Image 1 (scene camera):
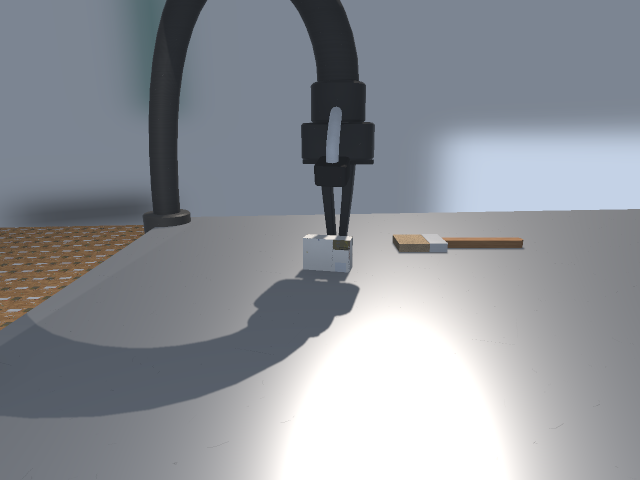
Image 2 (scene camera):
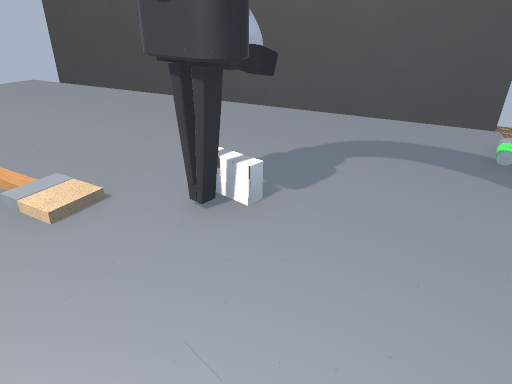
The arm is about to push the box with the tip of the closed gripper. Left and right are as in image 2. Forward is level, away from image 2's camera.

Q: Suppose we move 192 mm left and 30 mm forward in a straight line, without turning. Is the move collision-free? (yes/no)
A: no
